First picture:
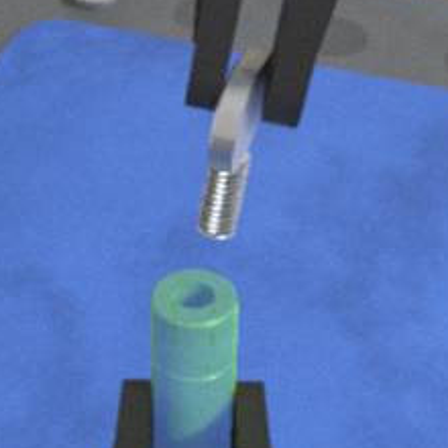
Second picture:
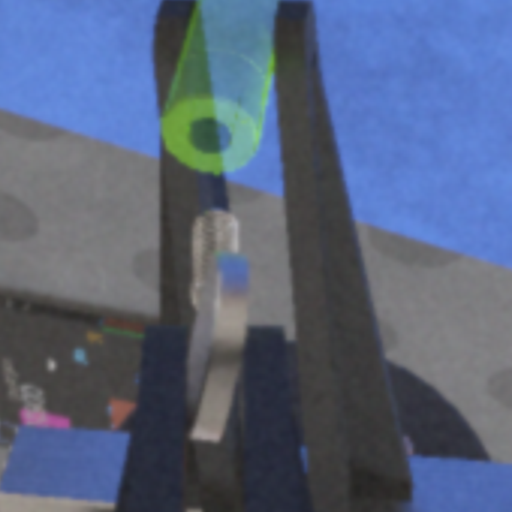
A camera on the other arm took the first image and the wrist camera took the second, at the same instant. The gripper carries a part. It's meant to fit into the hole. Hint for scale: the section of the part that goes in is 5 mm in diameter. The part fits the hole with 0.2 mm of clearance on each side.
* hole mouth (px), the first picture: (194, 295)
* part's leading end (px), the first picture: (215, 228)
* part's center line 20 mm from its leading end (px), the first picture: (246, 85)
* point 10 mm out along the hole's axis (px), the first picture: (195, 231)
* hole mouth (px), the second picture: (208, 135)
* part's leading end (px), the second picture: (215, 226)
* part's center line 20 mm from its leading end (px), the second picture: (215, 368)
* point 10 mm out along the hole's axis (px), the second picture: (194, 196)
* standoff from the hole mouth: 12.1 mm
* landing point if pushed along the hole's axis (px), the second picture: (232, 151)
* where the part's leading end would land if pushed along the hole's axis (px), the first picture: (213, 306)
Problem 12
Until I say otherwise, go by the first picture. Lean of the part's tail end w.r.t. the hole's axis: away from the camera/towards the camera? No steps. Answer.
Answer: away
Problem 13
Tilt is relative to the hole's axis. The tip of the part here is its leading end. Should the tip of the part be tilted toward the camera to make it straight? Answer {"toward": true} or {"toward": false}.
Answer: {"toward": false}
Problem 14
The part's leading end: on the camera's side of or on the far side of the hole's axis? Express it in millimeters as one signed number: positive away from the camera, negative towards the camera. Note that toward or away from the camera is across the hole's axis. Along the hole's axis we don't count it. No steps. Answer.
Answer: -2.2
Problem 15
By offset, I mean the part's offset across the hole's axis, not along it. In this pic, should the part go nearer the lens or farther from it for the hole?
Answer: Farther
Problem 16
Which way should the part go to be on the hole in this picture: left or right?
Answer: left
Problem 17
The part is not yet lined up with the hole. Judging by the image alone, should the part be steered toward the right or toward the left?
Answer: Toward the left
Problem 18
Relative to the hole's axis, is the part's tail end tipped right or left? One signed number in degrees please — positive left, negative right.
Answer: -10
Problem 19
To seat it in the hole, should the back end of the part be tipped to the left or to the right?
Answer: left
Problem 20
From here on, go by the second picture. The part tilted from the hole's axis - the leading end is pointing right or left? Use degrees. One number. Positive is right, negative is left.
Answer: -8
